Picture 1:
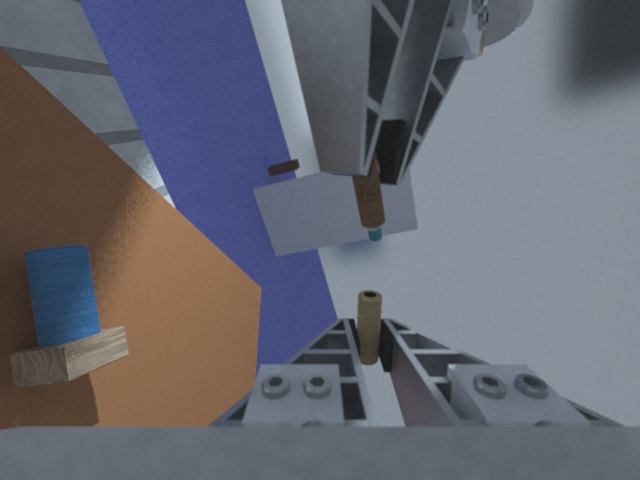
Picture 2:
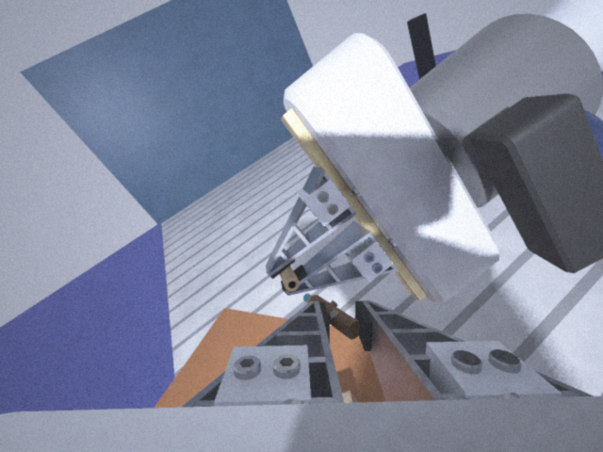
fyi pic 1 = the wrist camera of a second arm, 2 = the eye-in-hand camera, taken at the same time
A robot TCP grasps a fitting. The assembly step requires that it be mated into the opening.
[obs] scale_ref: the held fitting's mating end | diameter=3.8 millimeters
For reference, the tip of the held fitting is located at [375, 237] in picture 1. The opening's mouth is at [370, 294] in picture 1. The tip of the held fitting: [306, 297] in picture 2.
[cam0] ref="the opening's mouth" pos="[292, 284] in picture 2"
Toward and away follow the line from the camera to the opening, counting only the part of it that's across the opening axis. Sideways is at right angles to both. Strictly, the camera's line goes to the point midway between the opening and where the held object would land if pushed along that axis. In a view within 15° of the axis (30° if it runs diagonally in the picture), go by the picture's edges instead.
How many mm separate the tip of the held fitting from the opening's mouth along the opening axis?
19.8 mm
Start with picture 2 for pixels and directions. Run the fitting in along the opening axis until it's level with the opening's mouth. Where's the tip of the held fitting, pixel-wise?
[297, 280]
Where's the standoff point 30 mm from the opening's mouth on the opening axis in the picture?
[306, 314]
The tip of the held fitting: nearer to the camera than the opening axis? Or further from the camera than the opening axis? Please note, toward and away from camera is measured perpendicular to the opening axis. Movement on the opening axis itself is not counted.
nearer
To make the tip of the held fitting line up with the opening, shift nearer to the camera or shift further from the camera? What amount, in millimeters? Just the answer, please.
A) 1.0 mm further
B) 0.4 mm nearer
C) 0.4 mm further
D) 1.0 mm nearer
A
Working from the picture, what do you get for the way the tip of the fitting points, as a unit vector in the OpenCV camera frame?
[-0.55, -0.18, 0.82]
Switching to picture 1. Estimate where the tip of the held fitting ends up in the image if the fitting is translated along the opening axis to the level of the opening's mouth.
[372, 299]
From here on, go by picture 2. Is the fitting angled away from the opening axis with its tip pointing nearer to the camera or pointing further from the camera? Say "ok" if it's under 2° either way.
nearer
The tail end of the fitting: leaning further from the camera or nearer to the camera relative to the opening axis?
further
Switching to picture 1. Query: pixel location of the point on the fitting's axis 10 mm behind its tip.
[370, 207]
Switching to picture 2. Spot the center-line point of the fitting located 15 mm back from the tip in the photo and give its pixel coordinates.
[328, 312]
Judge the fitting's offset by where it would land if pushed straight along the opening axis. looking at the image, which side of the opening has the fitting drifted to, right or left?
right
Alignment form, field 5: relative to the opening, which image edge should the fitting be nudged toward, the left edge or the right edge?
Left edge
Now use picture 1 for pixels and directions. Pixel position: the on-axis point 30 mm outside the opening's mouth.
[375, 201]
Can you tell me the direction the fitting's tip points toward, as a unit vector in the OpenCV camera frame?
[0.24, 0.82, 0.52]
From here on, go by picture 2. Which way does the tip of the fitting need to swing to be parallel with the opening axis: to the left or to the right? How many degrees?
18° right
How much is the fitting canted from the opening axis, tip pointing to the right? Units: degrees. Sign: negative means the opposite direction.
-18
